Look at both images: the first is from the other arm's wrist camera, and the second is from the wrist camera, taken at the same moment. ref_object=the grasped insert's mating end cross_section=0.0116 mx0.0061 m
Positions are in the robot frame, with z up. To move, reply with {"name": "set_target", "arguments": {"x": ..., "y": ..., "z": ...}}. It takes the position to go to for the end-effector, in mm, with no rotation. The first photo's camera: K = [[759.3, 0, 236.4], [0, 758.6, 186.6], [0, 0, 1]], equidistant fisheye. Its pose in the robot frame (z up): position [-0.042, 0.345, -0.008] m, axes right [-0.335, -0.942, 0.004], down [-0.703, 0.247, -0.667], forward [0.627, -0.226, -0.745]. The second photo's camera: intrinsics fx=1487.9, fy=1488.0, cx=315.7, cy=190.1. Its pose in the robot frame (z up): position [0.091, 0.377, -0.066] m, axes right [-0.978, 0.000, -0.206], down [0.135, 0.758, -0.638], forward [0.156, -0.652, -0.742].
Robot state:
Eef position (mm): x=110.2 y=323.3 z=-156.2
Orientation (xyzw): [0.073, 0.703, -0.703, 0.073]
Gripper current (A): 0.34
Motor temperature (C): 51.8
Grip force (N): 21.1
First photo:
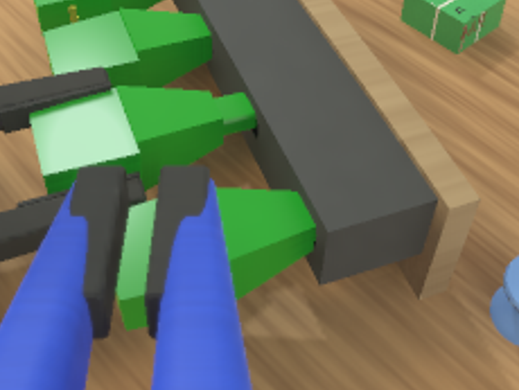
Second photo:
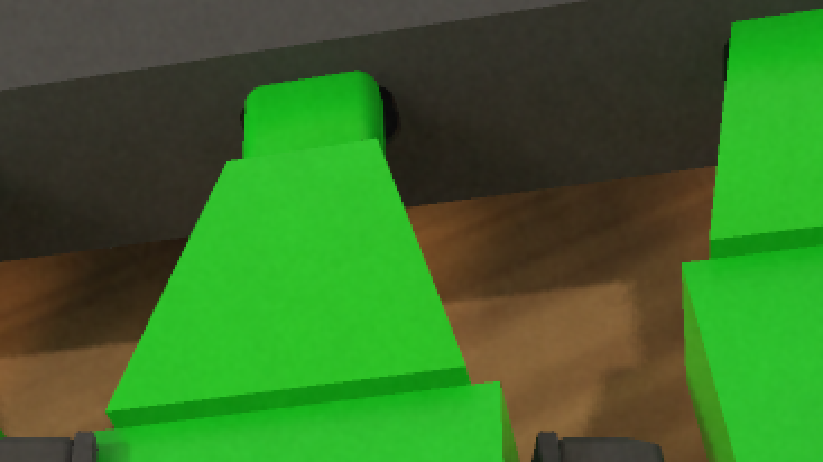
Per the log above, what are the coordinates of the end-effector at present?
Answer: x=110.2 y=323.3 z=-156.2
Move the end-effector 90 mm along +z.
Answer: {"name": "set_target", "arguments": {"x": 110.2, "y": 323.3, "z": -66.2}}
